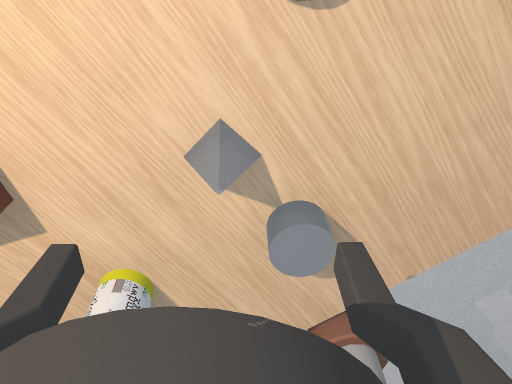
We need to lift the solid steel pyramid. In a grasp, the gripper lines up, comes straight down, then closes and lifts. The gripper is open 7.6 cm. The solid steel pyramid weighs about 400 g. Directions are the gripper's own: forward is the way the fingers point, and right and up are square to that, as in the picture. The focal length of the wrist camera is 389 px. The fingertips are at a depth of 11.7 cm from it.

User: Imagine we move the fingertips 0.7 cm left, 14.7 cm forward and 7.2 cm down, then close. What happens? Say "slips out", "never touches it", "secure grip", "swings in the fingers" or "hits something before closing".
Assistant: never touches it
